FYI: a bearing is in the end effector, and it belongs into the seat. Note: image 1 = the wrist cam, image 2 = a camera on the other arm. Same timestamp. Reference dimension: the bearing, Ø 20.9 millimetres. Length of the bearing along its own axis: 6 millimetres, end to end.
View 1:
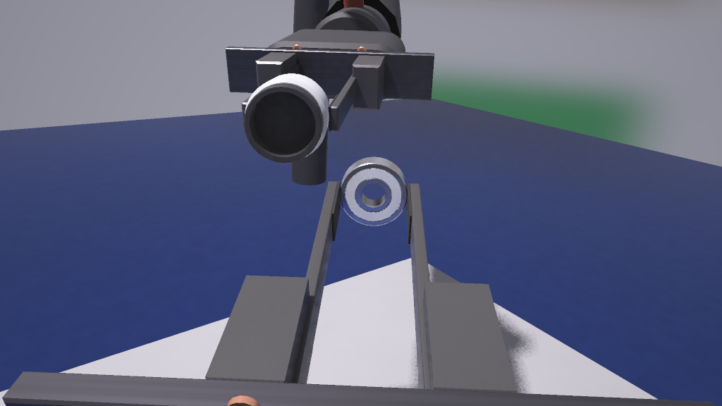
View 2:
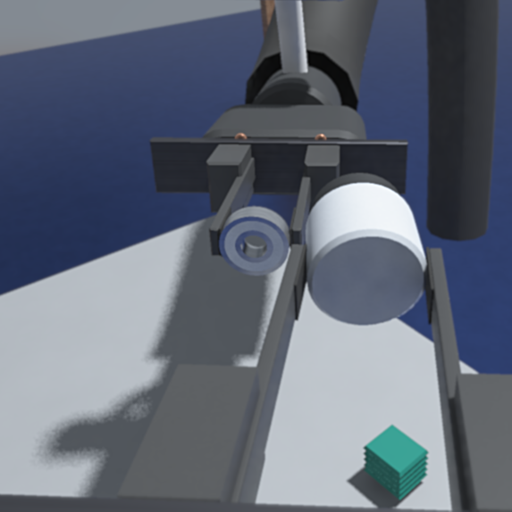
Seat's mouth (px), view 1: [282, 125]
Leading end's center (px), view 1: [374, 188]
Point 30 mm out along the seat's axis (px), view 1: [267, 144]
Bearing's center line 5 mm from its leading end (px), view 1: [373, 193]
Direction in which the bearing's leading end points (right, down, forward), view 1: [0.05, -0.38, 0.93]
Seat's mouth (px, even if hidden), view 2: [357, 213]
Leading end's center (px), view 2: [254, 246]
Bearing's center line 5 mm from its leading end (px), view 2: [256, 238]
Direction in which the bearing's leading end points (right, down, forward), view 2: [0.02, 0.53, -0.85]
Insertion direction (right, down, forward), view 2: [0.09, 0.57, -0.81]
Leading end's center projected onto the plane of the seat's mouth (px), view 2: [252, 269]
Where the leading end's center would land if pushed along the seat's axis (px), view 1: [372, 178]
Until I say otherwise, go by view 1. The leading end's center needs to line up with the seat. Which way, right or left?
Left
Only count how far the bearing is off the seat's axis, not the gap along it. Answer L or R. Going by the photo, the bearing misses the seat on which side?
R
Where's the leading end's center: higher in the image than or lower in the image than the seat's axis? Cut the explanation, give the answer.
Lower
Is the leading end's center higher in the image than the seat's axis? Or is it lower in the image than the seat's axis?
Lower
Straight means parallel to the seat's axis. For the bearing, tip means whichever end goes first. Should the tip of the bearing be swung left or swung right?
It should be swung left.
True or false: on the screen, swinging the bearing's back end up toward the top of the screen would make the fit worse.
False
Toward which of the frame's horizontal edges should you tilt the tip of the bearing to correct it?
Toward the bottom edge
